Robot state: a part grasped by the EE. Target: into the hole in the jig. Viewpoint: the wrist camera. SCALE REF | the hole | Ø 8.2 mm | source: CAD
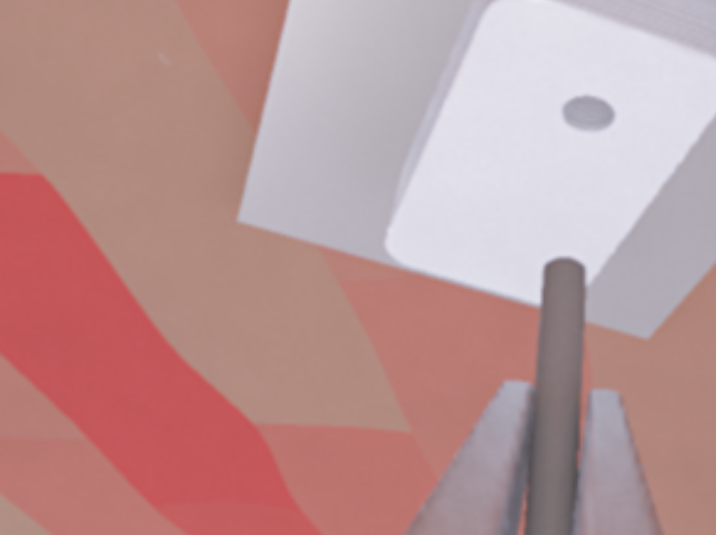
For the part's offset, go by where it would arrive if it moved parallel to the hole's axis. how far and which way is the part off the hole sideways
1 mm left
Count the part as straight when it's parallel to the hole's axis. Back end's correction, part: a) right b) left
b
